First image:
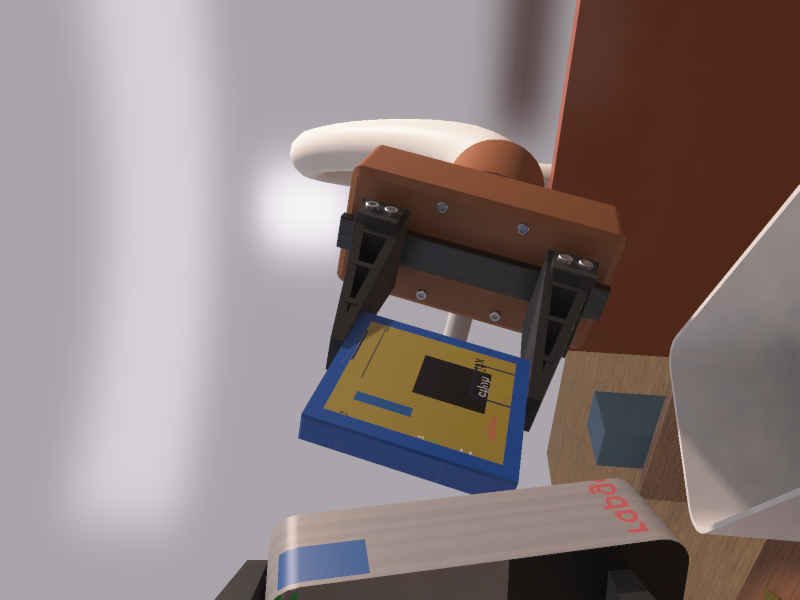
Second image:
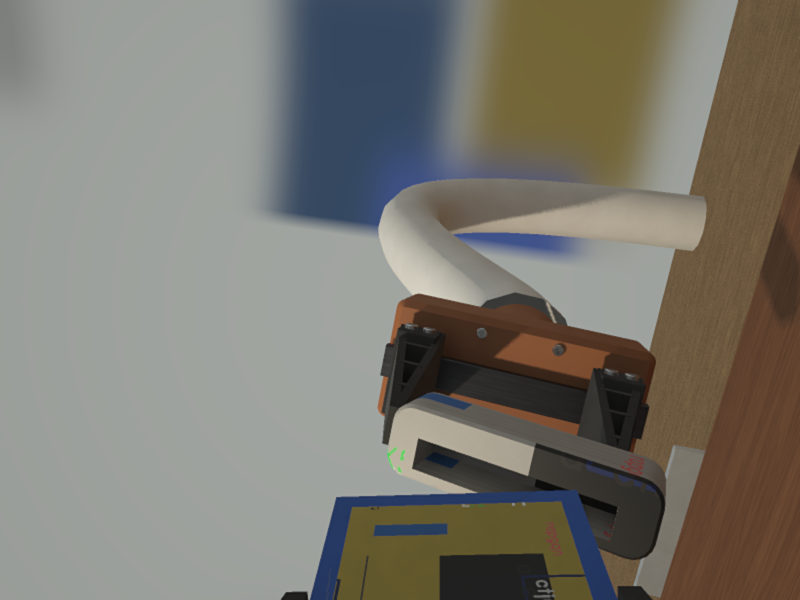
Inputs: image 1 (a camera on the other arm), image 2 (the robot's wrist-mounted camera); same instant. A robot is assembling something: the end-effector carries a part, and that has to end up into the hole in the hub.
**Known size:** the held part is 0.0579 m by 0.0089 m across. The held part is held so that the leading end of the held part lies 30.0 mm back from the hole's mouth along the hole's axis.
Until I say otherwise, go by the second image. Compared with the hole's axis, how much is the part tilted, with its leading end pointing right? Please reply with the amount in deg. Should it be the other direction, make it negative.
-20
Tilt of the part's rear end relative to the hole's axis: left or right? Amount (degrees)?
Right, 20°
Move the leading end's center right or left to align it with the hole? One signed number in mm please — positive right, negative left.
5.7
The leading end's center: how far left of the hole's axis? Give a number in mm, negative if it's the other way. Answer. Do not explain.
5.7
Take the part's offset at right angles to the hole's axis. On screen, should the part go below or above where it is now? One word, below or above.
below
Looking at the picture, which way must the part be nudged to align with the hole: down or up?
Down
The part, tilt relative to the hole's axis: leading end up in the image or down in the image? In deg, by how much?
Up, 14°
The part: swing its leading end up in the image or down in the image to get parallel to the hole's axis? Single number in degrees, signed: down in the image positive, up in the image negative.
14
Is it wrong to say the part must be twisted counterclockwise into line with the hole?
Yes
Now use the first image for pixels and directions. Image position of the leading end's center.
[403, 461]
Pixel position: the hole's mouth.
[455, 527]
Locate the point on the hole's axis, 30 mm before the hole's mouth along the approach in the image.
[427, 450]
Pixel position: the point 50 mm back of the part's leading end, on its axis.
[438, 355]
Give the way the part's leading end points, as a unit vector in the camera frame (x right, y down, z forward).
[-0.23, 0.47, -0.85]
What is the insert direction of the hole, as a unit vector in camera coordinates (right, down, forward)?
[0.15, 0.31, -0.94]
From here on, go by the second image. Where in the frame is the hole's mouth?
[508, 486]
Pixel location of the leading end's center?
[455, 507]
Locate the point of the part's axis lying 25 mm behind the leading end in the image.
[459, 581]
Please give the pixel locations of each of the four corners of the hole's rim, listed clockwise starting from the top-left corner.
[418, 438], [618, 507], [609, 541], [411, 468]
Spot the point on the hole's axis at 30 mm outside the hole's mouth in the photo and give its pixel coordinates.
[477, 526]
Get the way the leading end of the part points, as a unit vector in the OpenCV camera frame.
[0.05, -0.29, 0.96]
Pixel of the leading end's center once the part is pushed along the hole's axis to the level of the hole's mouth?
[488, 471]
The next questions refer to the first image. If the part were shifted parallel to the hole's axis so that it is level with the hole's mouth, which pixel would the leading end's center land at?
[426, 540]
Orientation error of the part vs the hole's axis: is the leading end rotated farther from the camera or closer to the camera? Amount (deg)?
Farther, 4°
